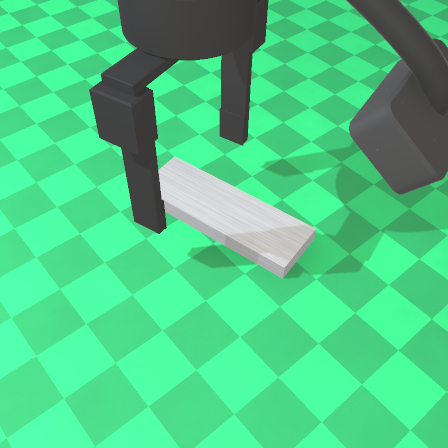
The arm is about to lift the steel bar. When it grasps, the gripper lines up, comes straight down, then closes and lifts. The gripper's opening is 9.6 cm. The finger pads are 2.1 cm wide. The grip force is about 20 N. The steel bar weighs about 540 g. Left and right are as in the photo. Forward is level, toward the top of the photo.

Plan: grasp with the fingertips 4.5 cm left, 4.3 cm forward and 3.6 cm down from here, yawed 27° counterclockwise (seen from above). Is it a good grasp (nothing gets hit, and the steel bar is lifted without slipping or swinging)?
No.

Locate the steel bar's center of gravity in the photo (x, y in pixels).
(224, 212)
